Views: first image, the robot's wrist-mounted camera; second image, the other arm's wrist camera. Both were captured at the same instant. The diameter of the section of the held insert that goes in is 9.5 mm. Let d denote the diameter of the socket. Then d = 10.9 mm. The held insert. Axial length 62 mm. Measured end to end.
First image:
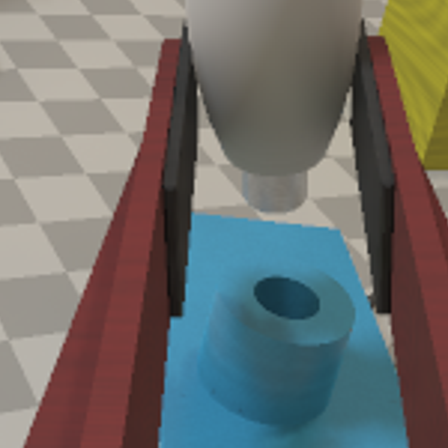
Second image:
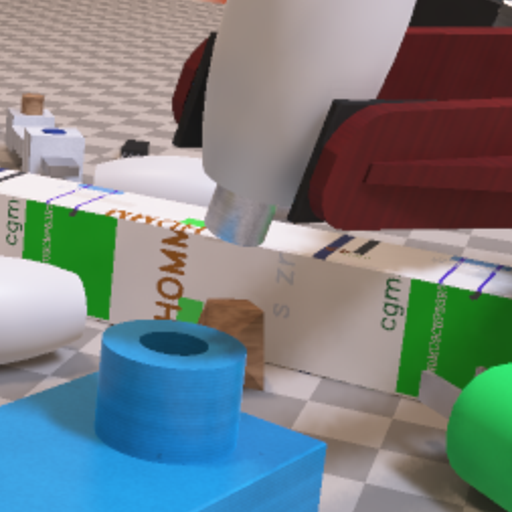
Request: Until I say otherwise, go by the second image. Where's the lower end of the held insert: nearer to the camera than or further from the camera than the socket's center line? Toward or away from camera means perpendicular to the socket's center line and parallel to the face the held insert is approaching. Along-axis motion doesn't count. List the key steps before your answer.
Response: The second image: bottom at (233, 232), socket at (173, 343)
The first image: bottom at (275, 196), socket at (286, 297)
Let g be the gap along the axis, d the offset away from the second image's camera, and s the offset to the right in the second image
s ≈ 7.2 mm
In the second image it looks 17.5 mm out along the axis: 0.94 g + 0.33 d - 0.01 s = 17.5
In the first image it looks -5.8 mm across the axis (right is positive): 0.8 d - 0.59 s = -5.8
Solving: g = 19.4 mm, d = -1.9 mm
=> nearer

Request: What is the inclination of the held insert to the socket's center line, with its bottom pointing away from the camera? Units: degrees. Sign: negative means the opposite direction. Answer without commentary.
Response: 7
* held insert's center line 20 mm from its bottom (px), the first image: (274, 78)
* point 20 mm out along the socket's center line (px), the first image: (318, 188)
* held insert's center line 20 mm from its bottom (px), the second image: (278, 111)
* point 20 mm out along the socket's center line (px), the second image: (186, 219)
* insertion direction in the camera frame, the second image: [-0.06, 0.97, 0.23]
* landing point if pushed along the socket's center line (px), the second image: (220, 353)
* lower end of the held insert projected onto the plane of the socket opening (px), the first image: (246, 302)

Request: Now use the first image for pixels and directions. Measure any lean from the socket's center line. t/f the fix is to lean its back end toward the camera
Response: false

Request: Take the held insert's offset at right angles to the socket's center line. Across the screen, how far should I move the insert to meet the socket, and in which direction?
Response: 5.9 mm to the right
